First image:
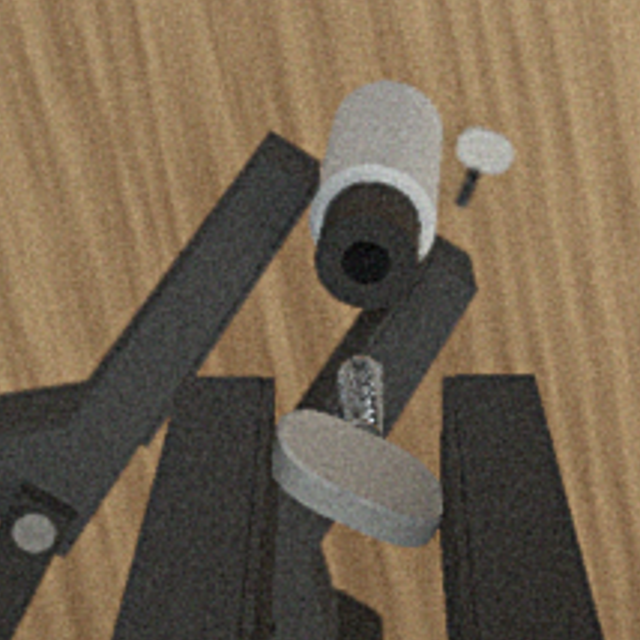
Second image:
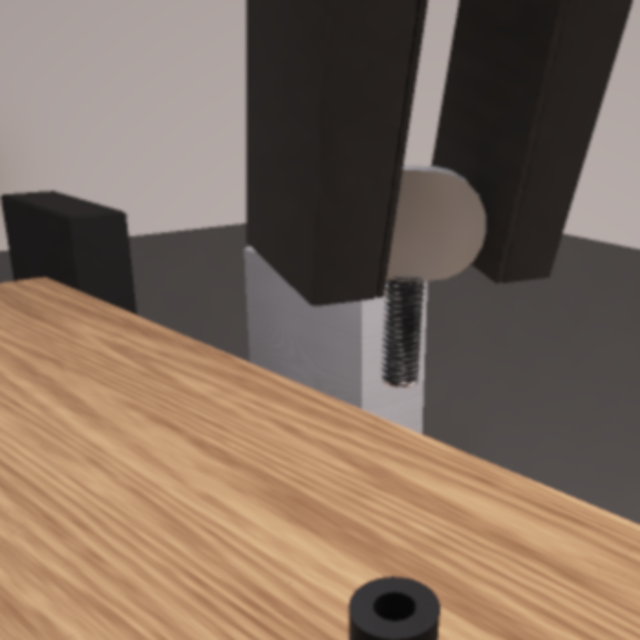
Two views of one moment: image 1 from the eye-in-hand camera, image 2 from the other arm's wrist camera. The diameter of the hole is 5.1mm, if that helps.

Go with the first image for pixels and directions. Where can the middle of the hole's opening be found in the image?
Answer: (365, 262)
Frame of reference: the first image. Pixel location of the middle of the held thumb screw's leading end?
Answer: (361, 376)
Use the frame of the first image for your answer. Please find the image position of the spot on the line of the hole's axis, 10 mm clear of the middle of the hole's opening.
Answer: (357, 309)
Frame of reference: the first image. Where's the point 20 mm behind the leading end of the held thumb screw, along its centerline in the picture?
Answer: (356, 505)
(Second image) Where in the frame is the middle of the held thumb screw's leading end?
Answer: (399, 380)
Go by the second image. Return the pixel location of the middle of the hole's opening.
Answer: (394, 606)
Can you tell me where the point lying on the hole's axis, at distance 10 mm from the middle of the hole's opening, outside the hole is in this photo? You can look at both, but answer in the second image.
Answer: (397, 538)
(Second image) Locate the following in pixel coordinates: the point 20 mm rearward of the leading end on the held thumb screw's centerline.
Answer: (410, 179)
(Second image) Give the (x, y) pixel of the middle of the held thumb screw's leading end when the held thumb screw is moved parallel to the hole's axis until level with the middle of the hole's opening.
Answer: (392, 585)
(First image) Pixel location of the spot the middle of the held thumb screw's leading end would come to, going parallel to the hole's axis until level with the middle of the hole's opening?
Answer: (382, 234)
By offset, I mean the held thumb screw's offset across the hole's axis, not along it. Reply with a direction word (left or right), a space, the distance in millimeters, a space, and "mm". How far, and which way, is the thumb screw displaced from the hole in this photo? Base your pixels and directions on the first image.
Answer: right 1 mm
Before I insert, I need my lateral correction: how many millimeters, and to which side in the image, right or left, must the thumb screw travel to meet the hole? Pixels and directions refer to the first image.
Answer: 1 mm, left
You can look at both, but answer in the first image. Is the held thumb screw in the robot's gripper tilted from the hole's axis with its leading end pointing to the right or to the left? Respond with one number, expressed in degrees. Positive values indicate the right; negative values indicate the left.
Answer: -3
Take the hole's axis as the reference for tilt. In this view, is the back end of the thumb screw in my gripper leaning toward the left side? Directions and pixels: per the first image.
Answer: No
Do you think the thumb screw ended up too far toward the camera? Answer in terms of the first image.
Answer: Yes
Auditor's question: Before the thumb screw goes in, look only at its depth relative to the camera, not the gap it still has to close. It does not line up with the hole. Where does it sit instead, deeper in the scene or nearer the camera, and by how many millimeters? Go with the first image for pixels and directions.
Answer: Nearer the camera, 3 mm
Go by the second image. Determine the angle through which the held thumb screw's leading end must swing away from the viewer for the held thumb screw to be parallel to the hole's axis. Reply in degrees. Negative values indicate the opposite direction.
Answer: +5
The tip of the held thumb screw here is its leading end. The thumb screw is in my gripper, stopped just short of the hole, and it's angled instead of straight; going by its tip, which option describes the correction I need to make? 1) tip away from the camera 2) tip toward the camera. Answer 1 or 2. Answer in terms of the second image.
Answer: 1
